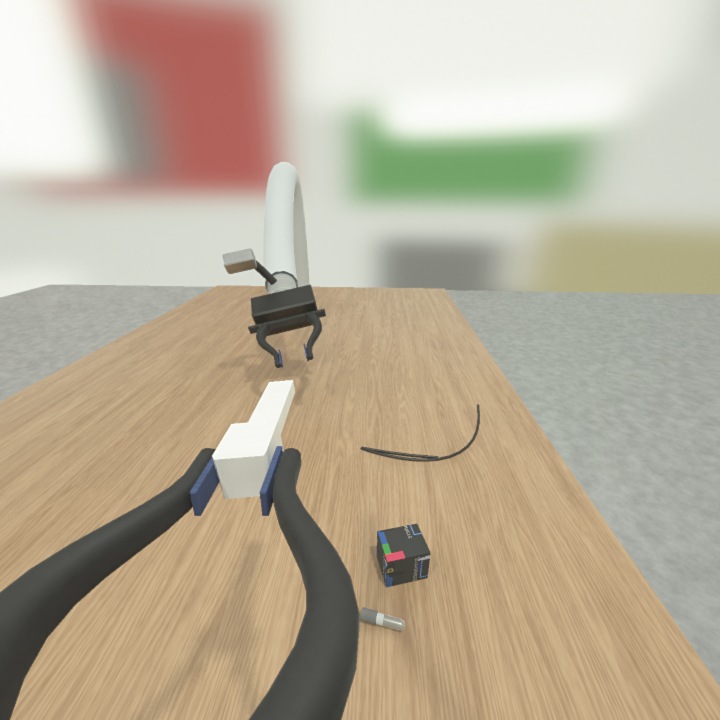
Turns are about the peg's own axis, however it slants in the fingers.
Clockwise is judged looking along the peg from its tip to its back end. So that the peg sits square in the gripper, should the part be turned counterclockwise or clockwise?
Counterclockwise
